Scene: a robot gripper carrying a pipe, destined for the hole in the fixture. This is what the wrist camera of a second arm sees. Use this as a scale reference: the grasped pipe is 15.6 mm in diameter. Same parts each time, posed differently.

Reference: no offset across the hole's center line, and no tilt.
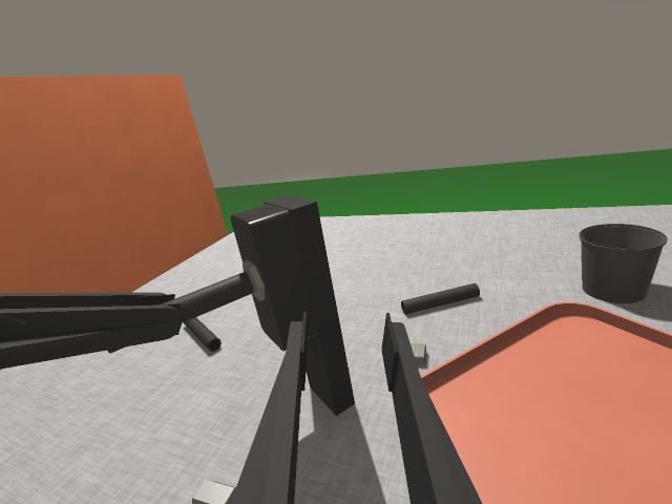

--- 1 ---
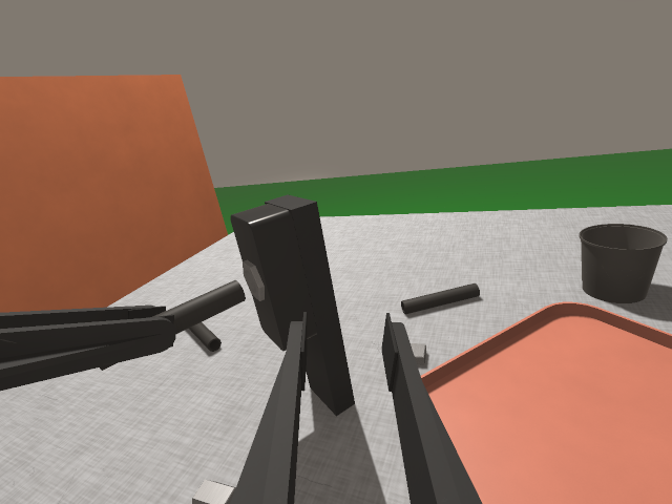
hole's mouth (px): [250, 281]

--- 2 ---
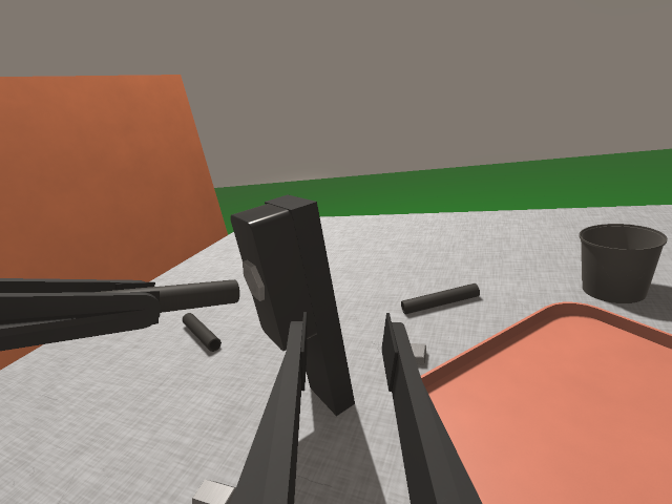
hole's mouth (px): [250, 281]

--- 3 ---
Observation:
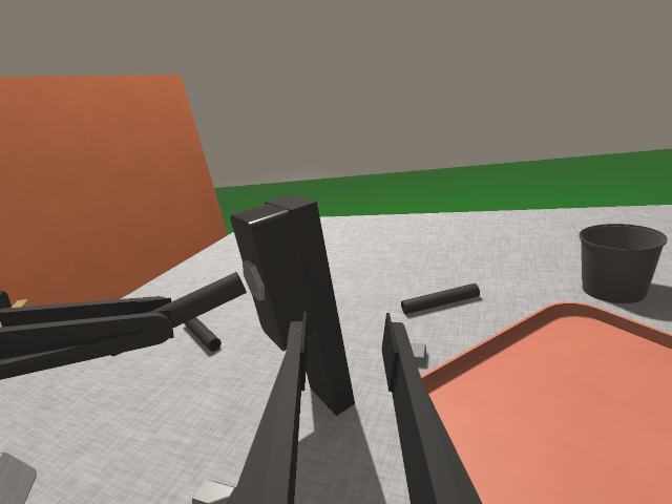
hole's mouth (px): [250, 281]

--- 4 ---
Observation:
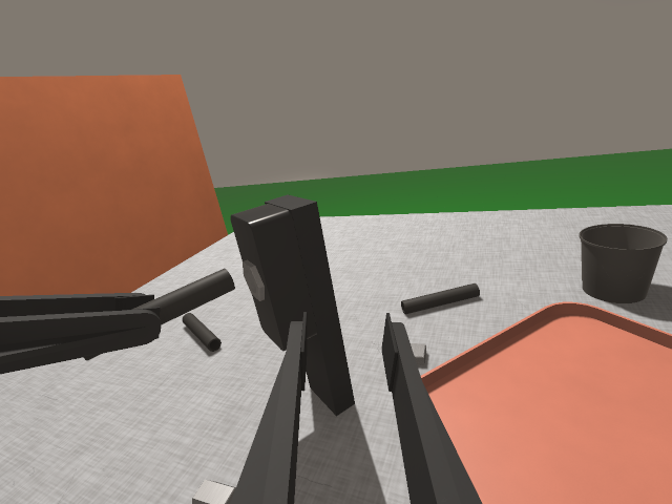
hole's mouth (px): [250, 281]

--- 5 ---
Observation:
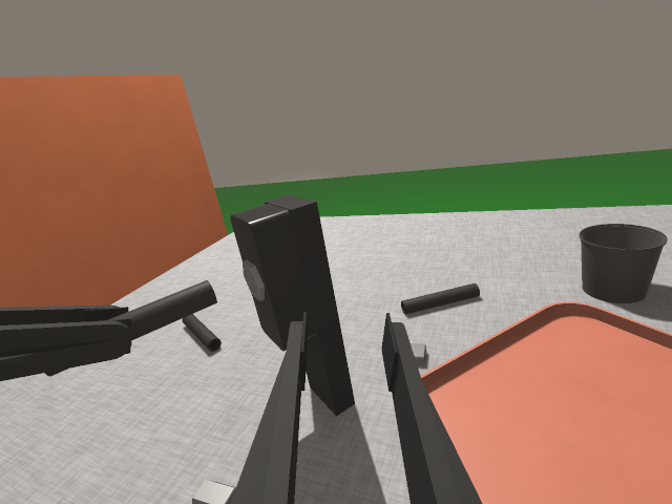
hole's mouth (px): [250, 281]

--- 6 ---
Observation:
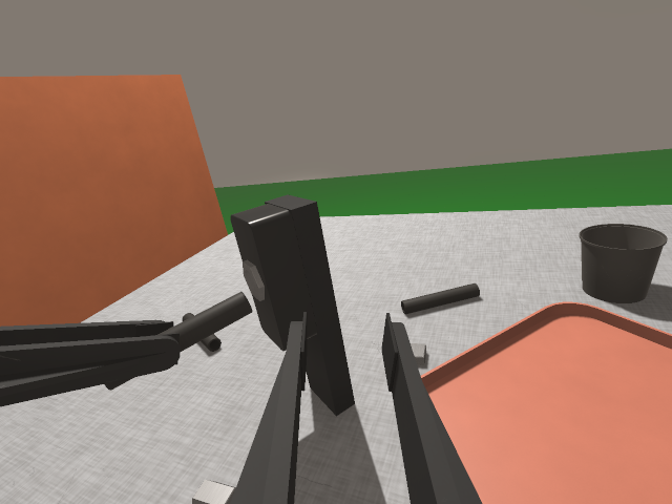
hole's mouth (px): [250, 281]
